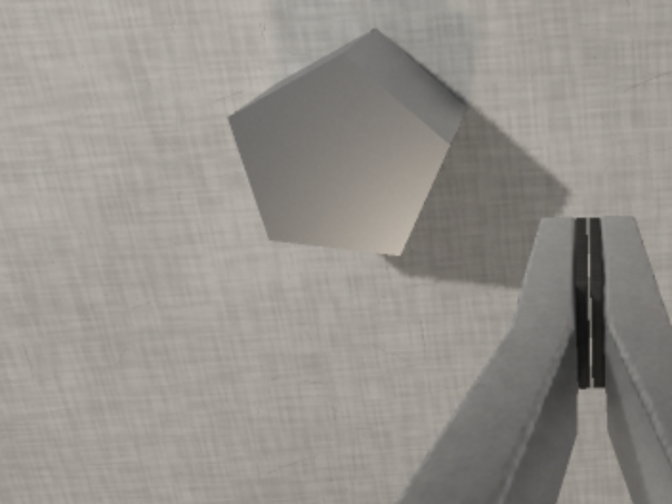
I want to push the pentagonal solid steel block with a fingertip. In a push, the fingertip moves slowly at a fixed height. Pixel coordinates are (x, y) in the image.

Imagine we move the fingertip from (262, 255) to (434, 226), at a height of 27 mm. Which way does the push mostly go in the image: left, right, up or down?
right

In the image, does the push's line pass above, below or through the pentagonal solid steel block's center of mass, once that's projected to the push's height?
Below it

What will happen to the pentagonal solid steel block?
It slides, and turns counterclockwise by about 15° (seen from above).
